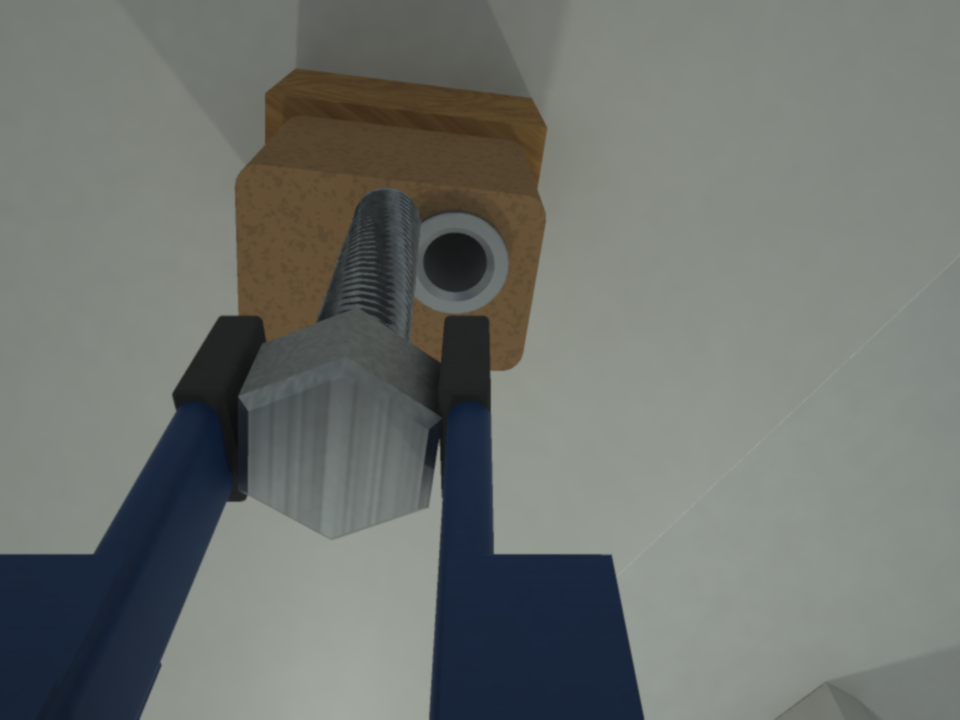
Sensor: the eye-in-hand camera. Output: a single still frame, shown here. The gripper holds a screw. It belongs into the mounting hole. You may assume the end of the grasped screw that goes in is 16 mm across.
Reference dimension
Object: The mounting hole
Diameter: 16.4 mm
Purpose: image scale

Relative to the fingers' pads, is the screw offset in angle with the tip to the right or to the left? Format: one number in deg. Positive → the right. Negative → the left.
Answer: -2.3
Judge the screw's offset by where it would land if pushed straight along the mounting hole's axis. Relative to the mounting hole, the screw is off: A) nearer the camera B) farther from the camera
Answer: A
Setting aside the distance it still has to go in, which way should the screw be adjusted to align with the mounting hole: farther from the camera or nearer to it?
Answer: Farther
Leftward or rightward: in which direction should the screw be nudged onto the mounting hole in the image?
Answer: Rightward
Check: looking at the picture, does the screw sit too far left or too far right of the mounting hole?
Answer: Too far left
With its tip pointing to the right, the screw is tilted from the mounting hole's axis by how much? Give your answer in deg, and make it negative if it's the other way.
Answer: -0.3
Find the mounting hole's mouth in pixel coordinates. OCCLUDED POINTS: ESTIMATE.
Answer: (455, 265)
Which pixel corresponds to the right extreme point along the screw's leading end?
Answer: (418, 222)
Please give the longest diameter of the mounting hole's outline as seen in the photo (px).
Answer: 64
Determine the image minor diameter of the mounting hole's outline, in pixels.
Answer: 60
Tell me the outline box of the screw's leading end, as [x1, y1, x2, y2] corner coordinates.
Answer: [356, 188, 418, 247]
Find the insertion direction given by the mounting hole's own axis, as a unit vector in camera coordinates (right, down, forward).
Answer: [-0.03, -0.48, 0.88]
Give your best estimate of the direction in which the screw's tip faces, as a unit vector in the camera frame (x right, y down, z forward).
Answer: [-0.04, -0.48, 0.88]
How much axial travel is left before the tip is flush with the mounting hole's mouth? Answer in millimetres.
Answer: 6 mm
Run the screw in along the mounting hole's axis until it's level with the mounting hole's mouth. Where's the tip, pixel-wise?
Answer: (389, 210)
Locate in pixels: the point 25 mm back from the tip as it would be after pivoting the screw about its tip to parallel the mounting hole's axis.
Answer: (378, 257)
